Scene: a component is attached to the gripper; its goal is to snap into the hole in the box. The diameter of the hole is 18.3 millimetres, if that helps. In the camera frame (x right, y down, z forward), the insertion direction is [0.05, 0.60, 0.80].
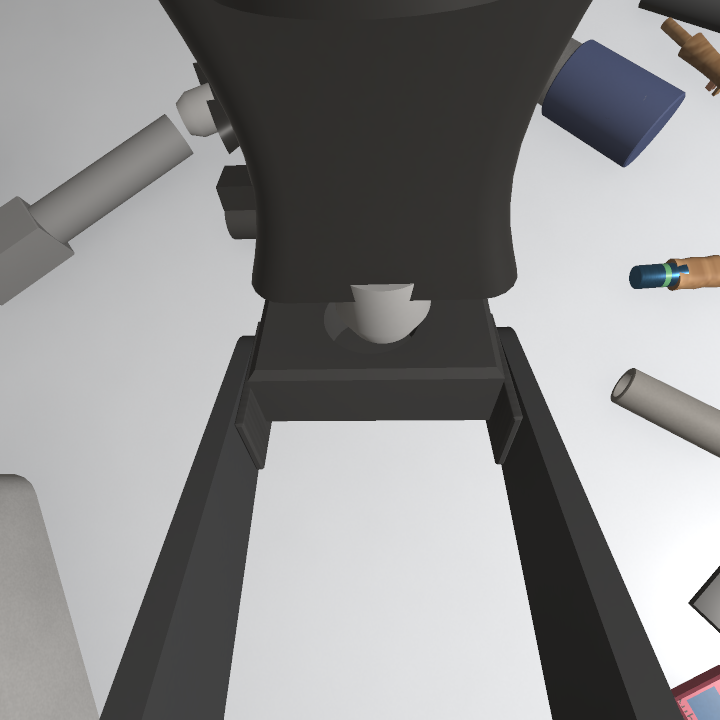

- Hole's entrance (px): [371, 315]
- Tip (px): [382, 318]
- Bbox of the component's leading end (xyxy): [350, 295, 415, 343]
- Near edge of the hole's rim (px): [372, 353]
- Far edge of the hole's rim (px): [370, 282]
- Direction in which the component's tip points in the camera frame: [0.05, 0.60, 0.80]
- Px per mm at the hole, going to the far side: 3.9
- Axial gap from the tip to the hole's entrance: 0.0041 m
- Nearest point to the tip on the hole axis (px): [370, 300]
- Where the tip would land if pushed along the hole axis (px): [383, 333]

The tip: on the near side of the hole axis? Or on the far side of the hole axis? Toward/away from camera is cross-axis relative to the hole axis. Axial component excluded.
Near side

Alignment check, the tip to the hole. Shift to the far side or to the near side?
Far side
